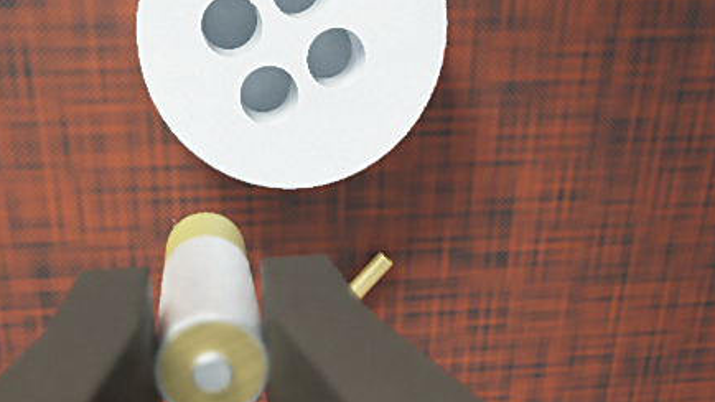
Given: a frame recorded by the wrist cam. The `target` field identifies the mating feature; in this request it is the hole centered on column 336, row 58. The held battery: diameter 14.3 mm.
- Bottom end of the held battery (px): (205, 250)
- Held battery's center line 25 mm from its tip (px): (208, 298)
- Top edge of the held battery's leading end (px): (204, 212)
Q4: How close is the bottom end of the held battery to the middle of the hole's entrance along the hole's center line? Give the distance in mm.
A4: Hard to tell from nearly end-on: probably 59 to 81 mm. A look from the side would help.
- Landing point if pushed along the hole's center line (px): (200, 157)
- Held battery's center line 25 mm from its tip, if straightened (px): (209, 307)
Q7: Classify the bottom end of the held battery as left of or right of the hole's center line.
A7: Left
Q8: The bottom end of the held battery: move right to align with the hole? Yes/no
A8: Yes
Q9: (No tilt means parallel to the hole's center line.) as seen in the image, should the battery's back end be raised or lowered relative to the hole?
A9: it should be lowered.
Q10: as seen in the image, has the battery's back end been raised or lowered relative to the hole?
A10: it's been raised.
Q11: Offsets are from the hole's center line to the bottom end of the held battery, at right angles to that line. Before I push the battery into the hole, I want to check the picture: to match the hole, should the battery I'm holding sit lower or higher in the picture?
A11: higher
